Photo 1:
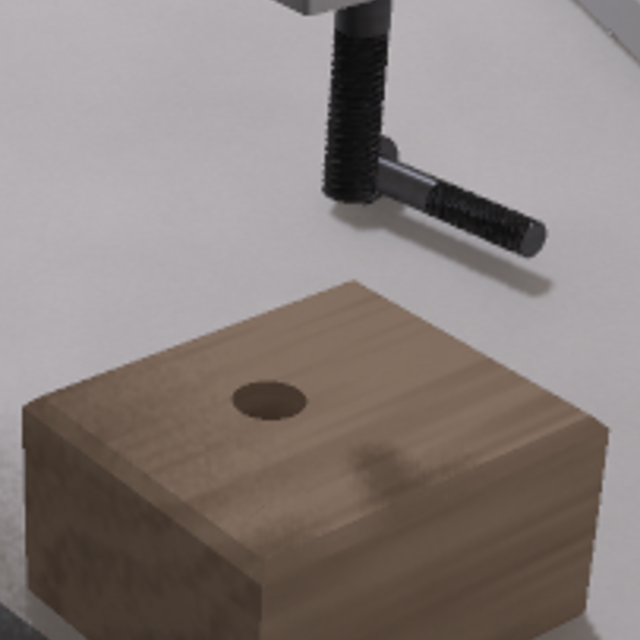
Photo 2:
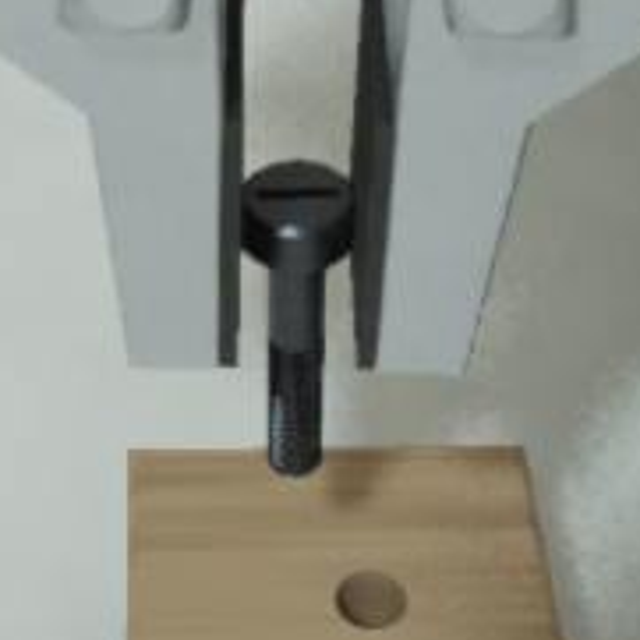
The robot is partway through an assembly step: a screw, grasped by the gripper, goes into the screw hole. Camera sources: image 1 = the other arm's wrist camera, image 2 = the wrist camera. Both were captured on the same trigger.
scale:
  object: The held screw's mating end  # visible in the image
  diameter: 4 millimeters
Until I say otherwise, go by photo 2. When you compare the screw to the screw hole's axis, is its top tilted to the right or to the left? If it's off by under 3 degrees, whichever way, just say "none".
none
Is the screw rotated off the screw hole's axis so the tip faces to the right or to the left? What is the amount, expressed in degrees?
Right, 1 degree
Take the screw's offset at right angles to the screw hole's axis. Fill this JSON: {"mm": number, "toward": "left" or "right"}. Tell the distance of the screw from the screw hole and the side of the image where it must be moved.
{"mm": 6.4, "toward": "right"}
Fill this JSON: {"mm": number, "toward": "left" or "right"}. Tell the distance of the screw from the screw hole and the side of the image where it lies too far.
{"mm": 6.4, "toward": "left"}
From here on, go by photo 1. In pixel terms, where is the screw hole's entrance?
(269, 400)
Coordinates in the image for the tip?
(349, 193)
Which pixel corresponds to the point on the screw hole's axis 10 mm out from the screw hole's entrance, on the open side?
(273, 281)
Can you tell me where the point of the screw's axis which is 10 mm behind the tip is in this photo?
(359, 62)
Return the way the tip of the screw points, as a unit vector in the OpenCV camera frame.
[-0.02, 0.86, 0.50]
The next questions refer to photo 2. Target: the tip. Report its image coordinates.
(294, 458)
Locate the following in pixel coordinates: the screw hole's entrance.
(371, 599)
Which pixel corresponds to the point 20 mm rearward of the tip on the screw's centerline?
(297, 250)
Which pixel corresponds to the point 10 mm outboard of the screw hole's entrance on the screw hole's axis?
(379, 513)
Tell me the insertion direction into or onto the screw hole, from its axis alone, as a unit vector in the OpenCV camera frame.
[0.00, 0.77, 0.64]
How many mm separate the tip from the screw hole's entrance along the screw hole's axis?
15.4 mm
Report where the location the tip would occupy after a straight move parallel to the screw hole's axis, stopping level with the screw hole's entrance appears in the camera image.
(287, 596)
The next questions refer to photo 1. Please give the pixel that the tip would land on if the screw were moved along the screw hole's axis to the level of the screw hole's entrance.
(338, 376)
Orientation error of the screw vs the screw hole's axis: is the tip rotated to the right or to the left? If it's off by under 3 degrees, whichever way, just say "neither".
neither
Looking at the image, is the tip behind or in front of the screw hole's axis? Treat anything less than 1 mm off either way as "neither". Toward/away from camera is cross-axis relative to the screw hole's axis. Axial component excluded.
Behind
